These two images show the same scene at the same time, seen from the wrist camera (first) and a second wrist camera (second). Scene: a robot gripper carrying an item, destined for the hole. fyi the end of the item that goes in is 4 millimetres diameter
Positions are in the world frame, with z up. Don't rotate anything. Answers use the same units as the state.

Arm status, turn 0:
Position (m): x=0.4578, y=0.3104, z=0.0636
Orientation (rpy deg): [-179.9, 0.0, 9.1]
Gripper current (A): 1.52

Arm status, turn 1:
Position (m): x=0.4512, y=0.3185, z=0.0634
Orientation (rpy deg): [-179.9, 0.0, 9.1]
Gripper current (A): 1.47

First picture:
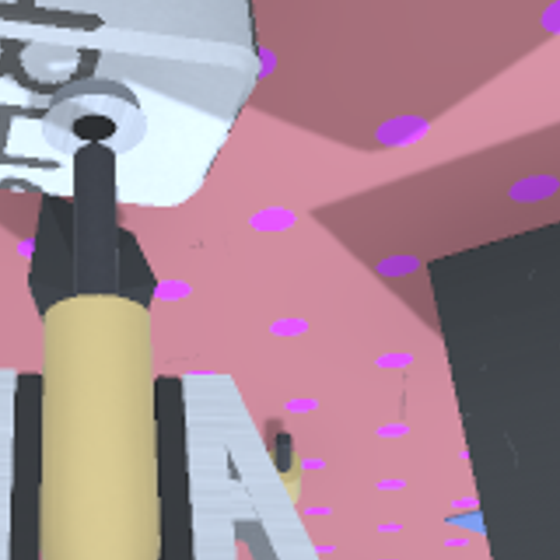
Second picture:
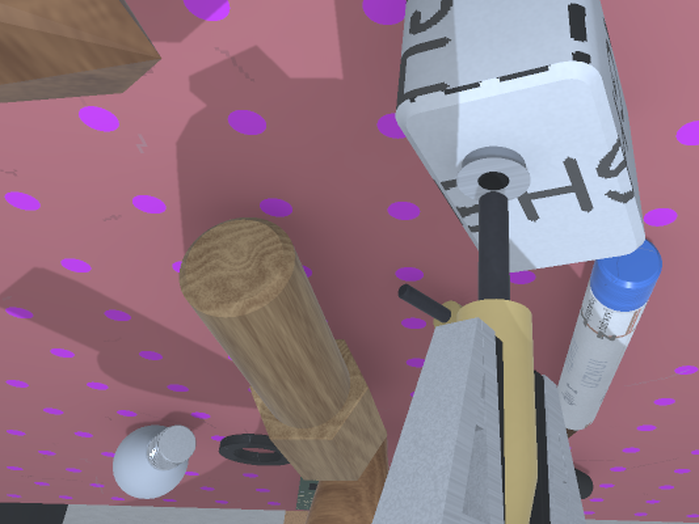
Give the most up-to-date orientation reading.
[-179.9, 0.0, 9.1]

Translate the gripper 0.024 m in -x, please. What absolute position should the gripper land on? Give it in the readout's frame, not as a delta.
x=0.4272, y=0.3185, z=0.0634

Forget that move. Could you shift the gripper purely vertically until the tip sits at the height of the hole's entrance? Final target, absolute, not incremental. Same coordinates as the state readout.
x=0.4512, y=0.3185, z=0.0606

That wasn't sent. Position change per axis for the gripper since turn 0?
x=-0.0066, y=0.0081, z=-0.0002
